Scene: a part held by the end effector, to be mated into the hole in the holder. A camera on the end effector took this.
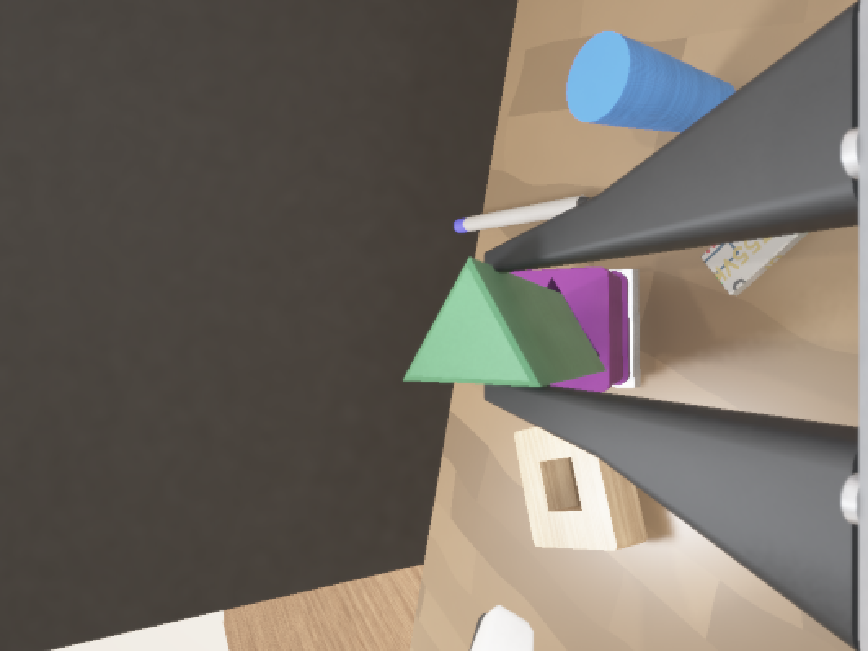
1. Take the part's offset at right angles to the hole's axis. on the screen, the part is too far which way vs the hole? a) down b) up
a

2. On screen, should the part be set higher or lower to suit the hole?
higher

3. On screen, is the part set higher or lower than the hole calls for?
lower

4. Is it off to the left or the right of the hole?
right

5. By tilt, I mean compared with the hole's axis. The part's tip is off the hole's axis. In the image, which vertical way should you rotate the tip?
Up

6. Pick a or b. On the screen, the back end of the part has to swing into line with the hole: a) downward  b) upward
a

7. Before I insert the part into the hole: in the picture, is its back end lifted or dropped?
Lifted
